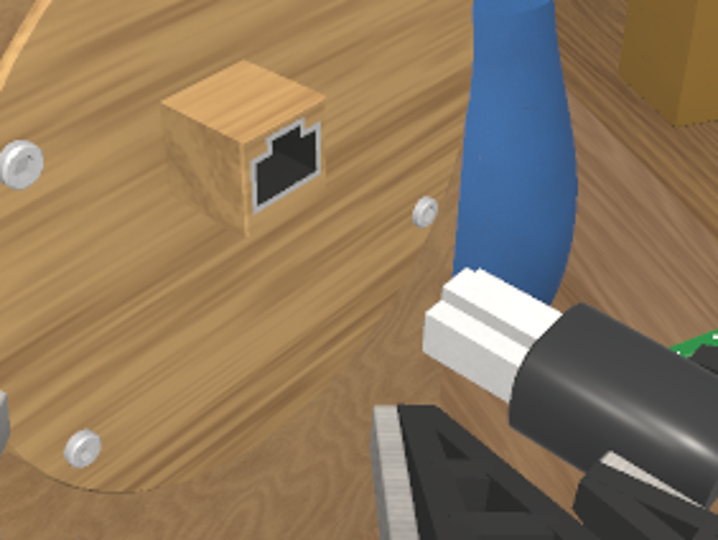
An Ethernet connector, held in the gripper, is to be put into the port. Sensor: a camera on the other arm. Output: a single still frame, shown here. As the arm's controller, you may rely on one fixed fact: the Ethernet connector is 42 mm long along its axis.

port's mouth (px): x=286, y=167
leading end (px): x=449, y=308
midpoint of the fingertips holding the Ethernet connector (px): x=641, y=422
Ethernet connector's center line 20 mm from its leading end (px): x=578, y=382
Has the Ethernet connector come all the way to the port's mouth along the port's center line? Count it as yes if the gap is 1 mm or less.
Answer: no
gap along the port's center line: 32.6 mm
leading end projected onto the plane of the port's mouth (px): x=271, y=209
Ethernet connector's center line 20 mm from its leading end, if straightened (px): x=577, y=382
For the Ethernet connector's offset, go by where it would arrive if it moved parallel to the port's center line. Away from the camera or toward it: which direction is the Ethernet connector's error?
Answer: Away from the camera.
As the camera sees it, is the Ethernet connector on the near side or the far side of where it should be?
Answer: the far side
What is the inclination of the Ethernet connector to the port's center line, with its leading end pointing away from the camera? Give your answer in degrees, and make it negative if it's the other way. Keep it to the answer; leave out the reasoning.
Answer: -1
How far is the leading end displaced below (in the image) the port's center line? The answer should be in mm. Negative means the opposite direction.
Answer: 6.4
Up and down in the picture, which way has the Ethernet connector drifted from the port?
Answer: Down
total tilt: 1 deg
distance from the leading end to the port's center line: 6.5 mm
